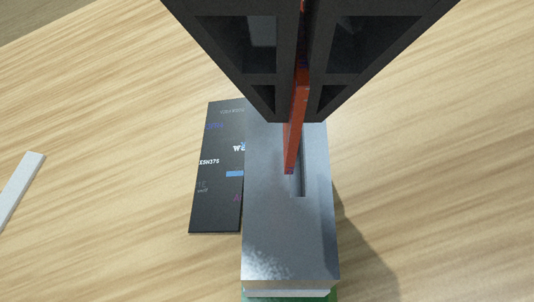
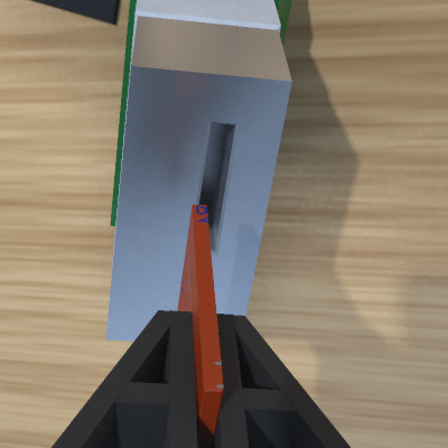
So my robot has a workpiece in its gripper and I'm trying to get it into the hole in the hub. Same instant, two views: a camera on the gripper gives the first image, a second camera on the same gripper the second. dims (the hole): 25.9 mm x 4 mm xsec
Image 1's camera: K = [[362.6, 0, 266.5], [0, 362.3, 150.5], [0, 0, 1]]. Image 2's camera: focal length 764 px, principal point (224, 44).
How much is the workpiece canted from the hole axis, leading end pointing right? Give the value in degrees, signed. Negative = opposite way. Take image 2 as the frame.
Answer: -1.6
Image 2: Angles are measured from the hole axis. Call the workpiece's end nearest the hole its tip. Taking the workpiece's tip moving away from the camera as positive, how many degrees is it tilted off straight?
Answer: 1.6°
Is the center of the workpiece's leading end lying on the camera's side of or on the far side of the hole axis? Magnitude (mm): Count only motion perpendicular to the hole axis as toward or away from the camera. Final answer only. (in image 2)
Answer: far side, 1.5 mm
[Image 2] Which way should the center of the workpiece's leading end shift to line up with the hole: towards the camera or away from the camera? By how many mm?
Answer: towards, 1.5 mm
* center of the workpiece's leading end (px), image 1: (287, 132)
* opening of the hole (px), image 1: (296, 155)
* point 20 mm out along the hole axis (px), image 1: (302, 118)
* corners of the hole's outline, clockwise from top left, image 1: (288, 118), (301, 118), (305, 196), (291, 196)
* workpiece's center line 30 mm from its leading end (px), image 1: (298, 42)
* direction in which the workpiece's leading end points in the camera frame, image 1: [-0.02, 0.50, 0.87]
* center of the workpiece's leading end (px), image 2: (189, 271)
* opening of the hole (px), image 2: (213, 191)
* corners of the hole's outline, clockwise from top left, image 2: (211, 124), (235, 126), (215, 252), (192, 250)
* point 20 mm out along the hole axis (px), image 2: (218, 276)
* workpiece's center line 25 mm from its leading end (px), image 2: (197, 415)
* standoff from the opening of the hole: 16.9 mm
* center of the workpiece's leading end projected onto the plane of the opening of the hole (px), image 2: (188, 200)
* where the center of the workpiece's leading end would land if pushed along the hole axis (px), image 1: (284, 161)
